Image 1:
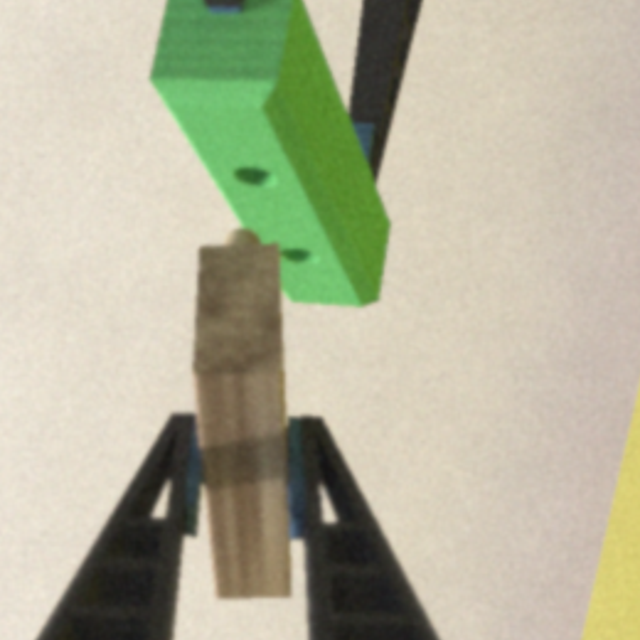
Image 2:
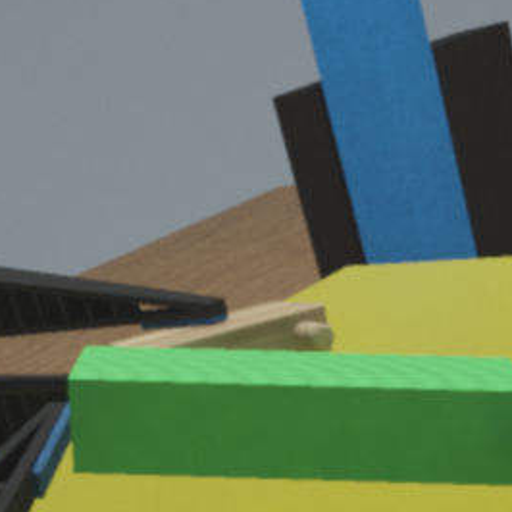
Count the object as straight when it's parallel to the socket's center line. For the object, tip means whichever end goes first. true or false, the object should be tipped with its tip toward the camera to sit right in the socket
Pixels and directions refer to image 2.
false
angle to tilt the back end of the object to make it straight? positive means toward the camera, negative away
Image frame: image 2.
+19°
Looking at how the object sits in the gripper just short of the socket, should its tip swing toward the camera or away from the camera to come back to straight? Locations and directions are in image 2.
Its tip should swing 19° away from the camera.
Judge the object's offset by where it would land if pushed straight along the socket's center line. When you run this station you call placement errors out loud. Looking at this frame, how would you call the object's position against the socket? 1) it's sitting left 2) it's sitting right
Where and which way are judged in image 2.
1
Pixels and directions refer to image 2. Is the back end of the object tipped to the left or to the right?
left
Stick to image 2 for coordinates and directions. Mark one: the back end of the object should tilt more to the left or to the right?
right
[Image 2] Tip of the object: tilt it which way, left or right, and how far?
27° to the left
